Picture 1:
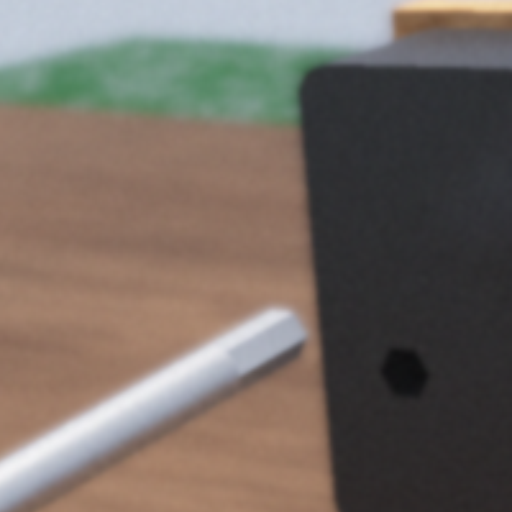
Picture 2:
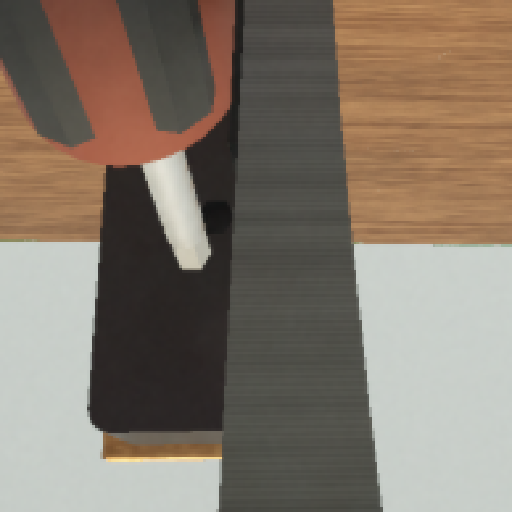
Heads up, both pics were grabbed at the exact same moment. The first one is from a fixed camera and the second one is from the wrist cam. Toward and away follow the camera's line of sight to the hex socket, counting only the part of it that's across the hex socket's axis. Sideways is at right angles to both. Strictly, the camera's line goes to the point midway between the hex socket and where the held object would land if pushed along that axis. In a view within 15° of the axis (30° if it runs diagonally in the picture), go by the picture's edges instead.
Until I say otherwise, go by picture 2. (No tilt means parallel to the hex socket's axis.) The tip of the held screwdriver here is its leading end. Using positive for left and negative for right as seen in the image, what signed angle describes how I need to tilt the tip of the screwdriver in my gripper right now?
-3°
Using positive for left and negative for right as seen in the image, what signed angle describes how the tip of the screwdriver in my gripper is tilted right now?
3°
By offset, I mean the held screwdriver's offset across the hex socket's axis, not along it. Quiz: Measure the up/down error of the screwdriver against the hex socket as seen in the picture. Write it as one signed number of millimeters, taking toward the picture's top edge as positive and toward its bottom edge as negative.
-8.4 mm
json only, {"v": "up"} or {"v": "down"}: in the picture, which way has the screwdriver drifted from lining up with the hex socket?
{"v": "down"}
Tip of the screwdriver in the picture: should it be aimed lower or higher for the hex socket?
higher
